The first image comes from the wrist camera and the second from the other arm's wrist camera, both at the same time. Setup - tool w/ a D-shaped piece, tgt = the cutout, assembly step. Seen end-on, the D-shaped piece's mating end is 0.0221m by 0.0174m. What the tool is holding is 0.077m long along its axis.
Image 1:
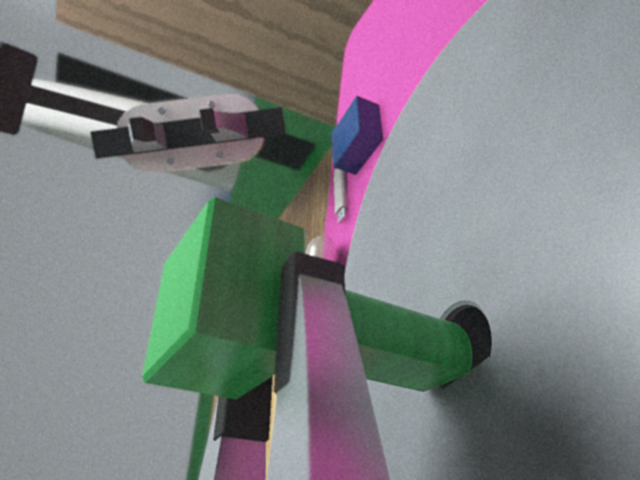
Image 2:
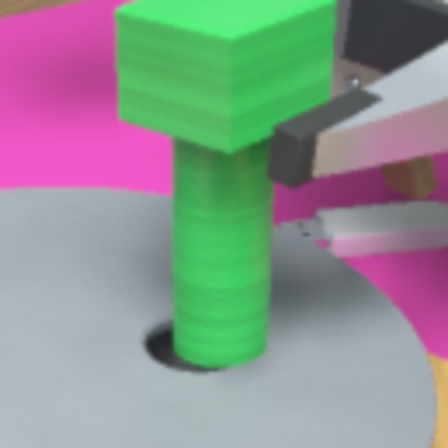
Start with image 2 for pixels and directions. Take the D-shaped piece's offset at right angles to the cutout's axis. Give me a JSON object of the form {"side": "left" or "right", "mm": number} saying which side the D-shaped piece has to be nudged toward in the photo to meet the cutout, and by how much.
{"side": "left", "mm": 5.9}
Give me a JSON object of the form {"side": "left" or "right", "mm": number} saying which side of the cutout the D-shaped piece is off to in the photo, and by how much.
{"side": "right", "mm": 5.9}
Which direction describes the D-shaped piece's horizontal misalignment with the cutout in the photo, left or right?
Right
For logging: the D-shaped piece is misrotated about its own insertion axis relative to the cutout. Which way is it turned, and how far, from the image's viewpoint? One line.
clockwise 6 degrees
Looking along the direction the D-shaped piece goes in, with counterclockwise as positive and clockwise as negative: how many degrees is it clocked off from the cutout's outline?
-6°
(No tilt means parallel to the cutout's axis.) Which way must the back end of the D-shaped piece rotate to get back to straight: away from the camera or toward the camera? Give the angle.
Toward the camera, 4°
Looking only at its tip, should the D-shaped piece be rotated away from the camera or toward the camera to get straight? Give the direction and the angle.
Away from the camera, 4°
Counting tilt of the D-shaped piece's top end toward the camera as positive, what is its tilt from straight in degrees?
-4°
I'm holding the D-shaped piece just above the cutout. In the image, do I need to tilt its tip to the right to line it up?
No
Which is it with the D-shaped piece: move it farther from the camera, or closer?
Move it farther from the camera, 2.1 mm.
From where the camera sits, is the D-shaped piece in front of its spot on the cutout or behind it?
in front
